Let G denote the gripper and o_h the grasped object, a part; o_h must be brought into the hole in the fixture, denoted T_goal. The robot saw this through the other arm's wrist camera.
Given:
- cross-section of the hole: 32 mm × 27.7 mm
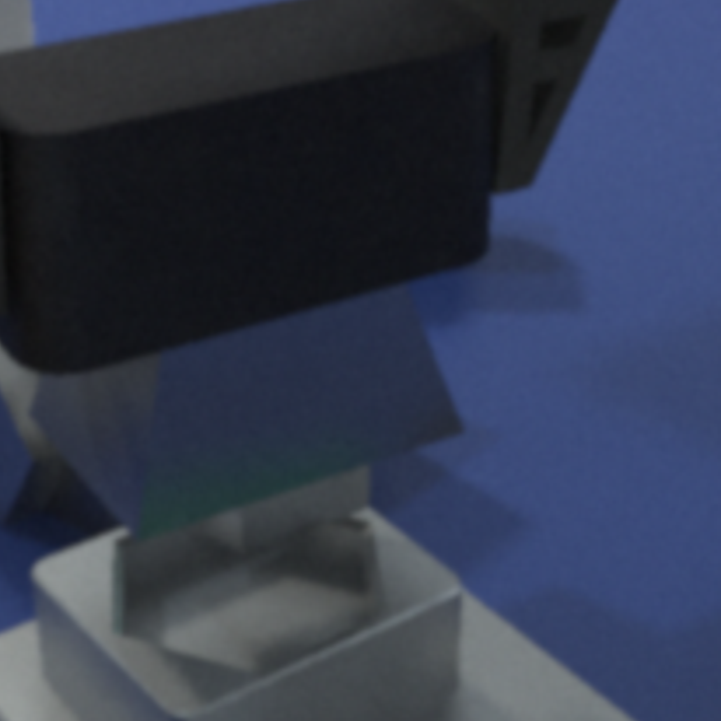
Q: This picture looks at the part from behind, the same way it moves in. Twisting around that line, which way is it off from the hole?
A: Clockwise.
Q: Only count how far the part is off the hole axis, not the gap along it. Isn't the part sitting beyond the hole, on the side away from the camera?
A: Yes
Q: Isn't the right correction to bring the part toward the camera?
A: Yes
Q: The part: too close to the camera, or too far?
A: Too far
